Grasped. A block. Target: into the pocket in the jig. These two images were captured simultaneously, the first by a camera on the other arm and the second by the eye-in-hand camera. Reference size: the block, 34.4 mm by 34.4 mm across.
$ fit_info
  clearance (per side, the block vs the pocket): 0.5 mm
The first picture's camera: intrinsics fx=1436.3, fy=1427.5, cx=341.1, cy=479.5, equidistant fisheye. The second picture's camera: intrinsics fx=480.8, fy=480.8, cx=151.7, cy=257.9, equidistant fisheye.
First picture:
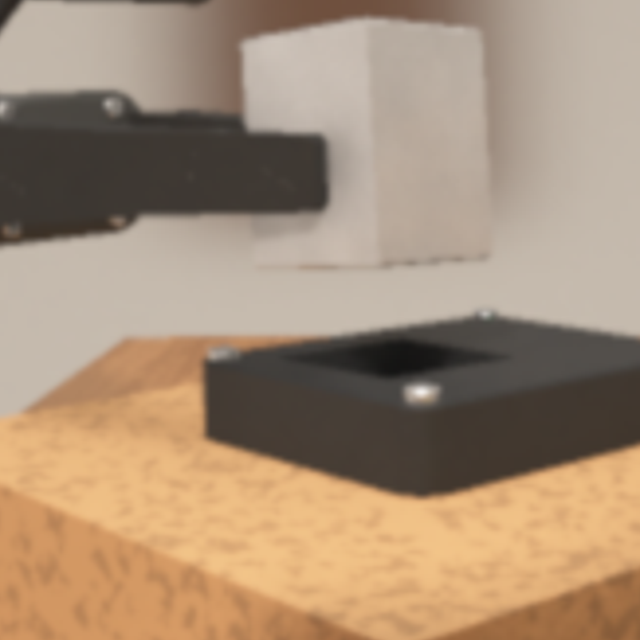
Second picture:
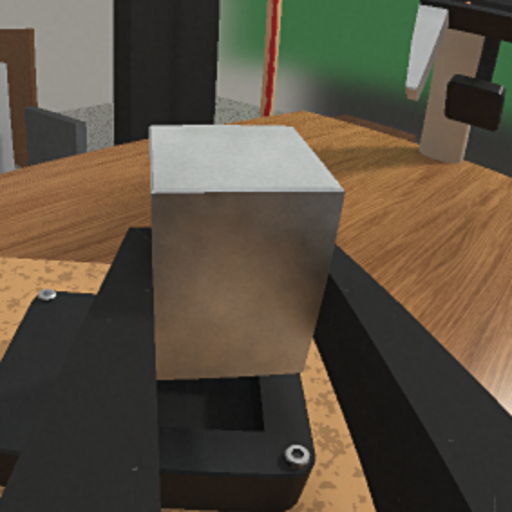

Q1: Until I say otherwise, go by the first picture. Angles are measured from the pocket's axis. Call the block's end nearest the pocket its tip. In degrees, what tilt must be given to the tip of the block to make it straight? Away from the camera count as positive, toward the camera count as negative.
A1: +4.4°

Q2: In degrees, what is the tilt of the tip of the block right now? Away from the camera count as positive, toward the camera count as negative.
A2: -4.4°

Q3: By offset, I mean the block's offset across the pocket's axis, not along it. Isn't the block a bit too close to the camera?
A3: Yes

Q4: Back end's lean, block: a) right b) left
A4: b

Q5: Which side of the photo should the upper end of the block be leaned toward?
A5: The right.

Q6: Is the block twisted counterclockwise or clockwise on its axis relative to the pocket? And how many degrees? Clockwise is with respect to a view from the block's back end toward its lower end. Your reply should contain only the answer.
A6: counterclockwise, 6.4 degrees

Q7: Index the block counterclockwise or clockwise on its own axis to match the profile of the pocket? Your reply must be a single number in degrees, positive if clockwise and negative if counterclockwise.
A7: +6.4

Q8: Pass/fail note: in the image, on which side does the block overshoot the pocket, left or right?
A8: Left

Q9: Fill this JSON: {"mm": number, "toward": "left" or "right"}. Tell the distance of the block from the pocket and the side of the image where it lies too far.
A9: {"mm": 4, "toward": "left"}
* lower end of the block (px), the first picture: (373, 263)
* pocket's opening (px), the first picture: (395, 357)
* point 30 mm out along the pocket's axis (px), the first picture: (393, 213)
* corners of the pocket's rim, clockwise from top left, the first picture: (275, 357), (401, 337), (516, 357), (387, 379)
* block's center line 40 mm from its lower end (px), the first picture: (363, 69)
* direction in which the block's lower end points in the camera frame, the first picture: [0.05, 0.98, 0.18]
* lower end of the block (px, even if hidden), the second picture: (221, 328)
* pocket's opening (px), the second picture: (197, 380)
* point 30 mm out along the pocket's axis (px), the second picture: (206, 292)
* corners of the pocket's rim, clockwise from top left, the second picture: (142, 337), (255, 344), (264, 431), (126, 423)
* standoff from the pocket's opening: 0.020 m
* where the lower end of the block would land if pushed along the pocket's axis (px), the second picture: (214, 384)
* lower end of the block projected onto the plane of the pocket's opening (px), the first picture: (375, 359)
